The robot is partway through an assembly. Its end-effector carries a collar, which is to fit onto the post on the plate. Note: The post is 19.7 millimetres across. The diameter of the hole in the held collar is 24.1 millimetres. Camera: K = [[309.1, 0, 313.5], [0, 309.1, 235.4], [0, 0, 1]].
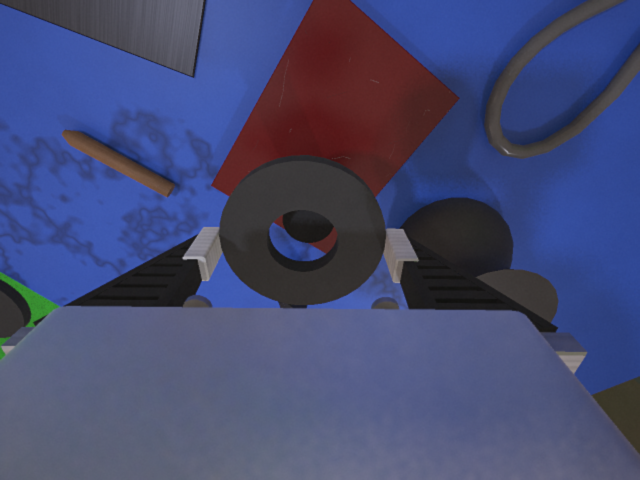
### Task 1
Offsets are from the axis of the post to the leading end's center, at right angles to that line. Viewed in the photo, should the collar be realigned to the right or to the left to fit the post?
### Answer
Right
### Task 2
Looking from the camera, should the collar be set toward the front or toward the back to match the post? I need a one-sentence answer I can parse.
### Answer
It should be set toward the front.
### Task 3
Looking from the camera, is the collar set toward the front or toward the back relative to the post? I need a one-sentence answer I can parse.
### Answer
It is set toward the back.
